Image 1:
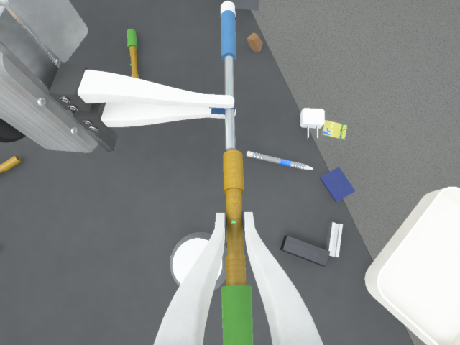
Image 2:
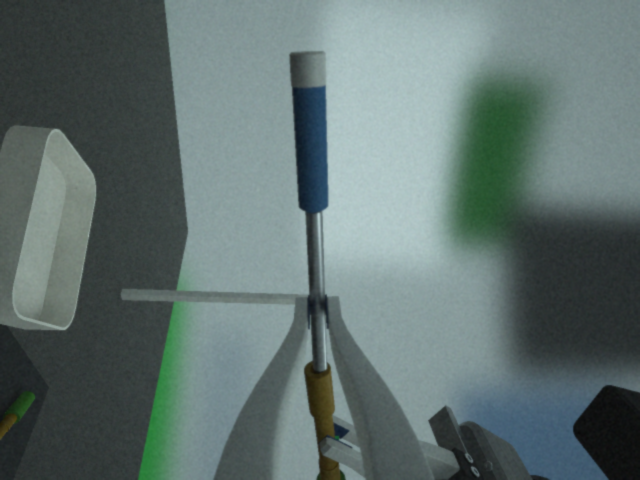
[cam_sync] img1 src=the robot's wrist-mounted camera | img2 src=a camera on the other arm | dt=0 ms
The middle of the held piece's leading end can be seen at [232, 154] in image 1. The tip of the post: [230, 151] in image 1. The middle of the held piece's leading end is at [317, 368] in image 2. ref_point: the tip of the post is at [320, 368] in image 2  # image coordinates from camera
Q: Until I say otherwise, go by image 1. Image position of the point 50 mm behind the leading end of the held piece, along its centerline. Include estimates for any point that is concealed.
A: [235, 241]

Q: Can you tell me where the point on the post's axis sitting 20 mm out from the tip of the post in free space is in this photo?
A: [231, 184]

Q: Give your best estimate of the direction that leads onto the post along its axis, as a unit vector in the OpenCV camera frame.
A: [-0.02, -0.92, 0.39]

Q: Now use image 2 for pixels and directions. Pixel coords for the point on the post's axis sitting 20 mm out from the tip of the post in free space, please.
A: [321, 404]

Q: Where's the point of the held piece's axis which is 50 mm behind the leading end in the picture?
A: [327, 450]

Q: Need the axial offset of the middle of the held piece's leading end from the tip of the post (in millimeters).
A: 1.2 mm

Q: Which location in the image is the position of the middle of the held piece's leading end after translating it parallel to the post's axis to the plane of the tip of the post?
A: [317, 366]

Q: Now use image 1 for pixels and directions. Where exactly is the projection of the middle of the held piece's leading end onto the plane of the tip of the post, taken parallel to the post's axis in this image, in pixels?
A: [232, 152]

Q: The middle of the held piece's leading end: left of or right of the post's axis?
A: right

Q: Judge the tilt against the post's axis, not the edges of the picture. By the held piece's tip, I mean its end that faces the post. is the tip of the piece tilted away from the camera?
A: yes

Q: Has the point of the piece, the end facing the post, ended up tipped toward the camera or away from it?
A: Away from it

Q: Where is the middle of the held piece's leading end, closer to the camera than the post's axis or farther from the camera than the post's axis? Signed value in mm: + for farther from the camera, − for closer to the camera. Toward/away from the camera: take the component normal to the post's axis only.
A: 1.1

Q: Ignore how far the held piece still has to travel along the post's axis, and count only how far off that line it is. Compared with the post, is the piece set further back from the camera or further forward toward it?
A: Further back

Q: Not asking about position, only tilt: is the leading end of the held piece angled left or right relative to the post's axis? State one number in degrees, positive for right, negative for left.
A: 0

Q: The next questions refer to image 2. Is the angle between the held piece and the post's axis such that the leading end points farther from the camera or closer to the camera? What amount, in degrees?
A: closer, 1°

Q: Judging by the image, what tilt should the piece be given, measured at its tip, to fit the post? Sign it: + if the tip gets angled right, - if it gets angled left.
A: 3°
